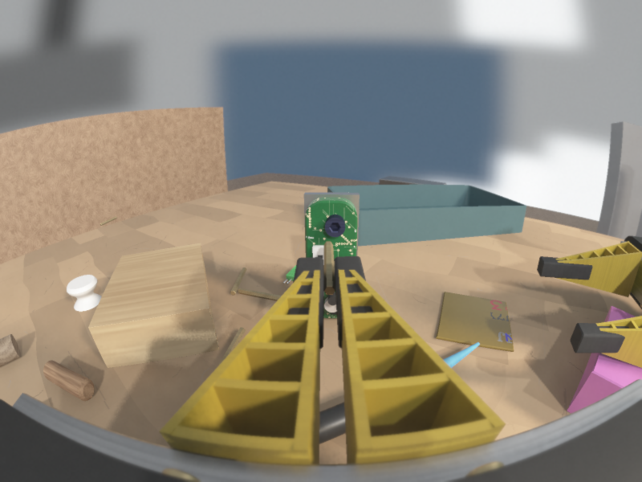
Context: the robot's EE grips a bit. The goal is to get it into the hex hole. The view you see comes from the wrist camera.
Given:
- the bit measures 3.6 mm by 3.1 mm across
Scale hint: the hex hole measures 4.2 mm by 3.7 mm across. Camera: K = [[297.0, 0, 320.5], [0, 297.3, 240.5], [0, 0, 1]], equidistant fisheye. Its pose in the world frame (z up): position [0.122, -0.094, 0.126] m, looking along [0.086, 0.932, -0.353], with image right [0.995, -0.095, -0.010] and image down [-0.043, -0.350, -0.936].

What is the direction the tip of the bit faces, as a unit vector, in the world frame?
[0.11, 0.99, 0.04]
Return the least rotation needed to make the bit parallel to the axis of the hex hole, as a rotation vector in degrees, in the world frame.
[-2, 0, -2]
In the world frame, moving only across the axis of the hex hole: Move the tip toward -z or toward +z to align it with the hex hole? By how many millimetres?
+z, 3.2 mm
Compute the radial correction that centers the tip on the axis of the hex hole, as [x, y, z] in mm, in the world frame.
[2.4, -0.4, 3.2]
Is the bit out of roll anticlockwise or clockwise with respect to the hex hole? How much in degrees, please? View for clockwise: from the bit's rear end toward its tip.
Can't tell exactly from this view: somewhere between 17 deg clockwise and 13 deg anticlockwise. I'd look again from closer, or from another side.
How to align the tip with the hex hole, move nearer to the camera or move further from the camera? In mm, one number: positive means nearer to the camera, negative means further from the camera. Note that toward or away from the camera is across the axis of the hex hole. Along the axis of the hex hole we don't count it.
3.3
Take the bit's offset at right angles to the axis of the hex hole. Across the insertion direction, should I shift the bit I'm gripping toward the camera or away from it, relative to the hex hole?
I should shift it toward the camera.
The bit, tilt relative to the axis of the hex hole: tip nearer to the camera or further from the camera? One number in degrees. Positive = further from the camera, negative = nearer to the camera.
-2
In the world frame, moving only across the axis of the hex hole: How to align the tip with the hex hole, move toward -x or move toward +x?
+x
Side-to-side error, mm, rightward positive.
-2.3 mm
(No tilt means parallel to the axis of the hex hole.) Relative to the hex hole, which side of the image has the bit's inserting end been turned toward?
Left
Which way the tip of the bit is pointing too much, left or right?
It points too much to the left.
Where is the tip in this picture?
[328, 244]
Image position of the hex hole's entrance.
[335, 227]
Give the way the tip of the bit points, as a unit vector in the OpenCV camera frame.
[0.01, -0.39, 0.92]
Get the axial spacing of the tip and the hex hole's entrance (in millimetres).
12.4 mm
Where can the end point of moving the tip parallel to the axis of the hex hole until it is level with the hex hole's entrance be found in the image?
[329, 234]
